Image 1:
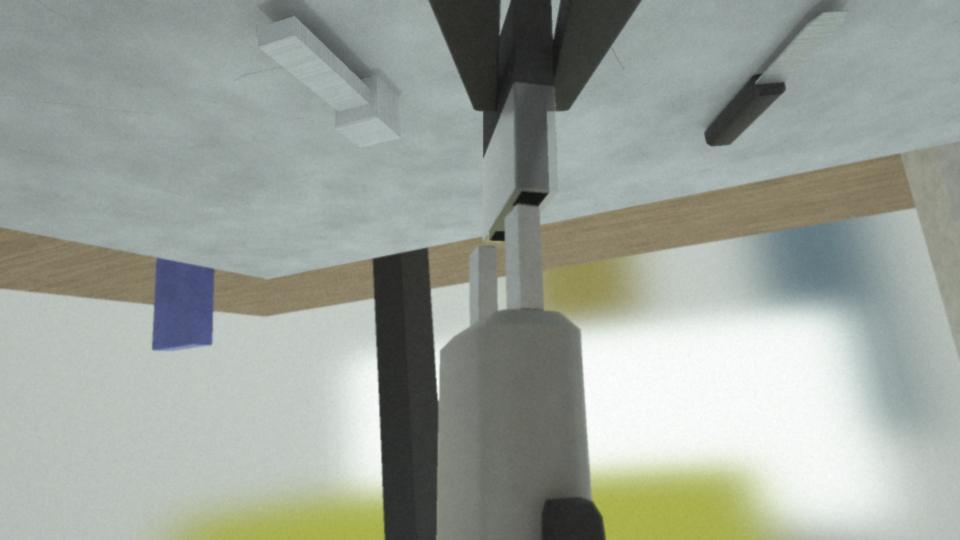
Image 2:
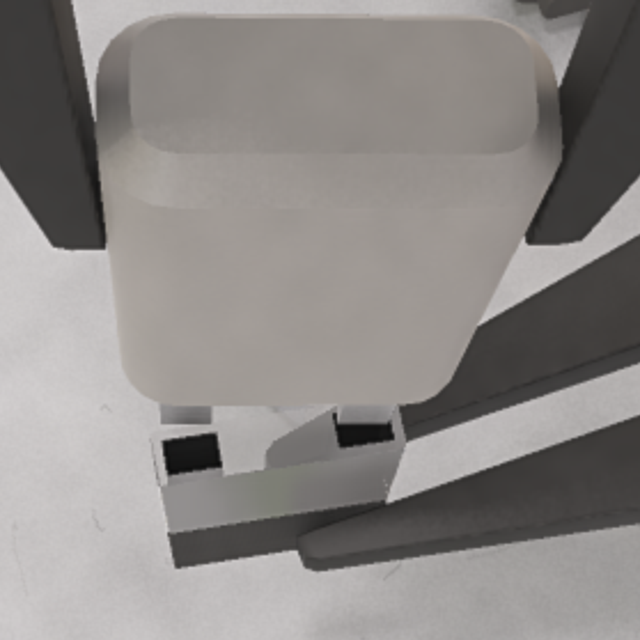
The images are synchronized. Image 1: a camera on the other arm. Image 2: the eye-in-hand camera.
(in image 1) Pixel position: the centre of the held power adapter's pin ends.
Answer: (500, 231)

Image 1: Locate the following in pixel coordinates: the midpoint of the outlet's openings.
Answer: (515, 219)

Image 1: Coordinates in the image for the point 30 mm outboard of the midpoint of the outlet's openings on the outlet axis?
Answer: (517, 377)

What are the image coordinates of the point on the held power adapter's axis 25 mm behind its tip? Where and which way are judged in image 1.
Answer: (502, 362)

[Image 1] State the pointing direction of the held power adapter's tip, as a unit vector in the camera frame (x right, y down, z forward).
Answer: [-0.01, -0.96, 0.29]

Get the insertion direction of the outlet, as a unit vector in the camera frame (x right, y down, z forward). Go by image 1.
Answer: [0.00, -0.97, 0.25]

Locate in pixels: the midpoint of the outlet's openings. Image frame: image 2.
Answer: (277, 440)

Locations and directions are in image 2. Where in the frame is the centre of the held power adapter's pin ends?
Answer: (273, 410)

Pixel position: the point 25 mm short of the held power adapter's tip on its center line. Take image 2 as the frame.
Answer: (291, 314)

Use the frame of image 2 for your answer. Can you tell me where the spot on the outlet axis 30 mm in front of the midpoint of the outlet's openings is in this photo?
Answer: (285, 330)

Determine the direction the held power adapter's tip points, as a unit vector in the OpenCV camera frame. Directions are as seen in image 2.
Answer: [-0.04, 0.24, 0.97]

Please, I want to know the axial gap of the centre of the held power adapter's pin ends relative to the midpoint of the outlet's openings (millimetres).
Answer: 2.5

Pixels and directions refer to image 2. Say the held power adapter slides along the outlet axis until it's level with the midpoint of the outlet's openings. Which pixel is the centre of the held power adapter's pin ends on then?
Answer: (273, 418)

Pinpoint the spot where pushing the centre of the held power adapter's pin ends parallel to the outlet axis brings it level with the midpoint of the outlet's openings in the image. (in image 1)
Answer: (500, 219)

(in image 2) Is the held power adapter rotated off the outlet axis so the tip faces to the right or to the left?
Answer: Left

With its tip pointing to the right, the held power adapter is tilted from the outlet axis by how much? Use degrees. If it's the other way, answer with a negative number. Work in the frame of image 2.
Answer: -3

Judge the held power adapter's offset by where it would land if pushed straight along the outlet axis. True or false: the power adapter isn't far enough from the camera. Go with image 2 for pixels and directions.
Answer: False

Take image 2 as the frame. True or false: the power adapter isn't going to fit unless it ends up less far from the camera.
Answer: True

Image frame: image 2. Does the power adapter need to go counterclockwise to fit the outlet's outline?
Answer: Yes

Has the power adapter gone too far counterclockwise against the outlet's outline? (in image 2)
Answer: No

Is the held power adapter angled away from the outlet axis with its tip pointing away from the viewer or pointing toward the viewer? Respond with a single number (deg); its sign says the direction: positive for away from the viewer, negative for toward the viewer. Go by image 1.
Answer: 3

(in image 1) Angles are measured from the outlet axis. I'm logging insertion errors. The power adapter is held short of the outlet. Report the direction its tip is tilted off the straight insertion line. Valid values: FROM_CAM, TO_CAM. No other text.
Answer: FROM_CAM

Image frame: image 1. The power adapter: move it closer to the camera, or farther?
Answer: Farther
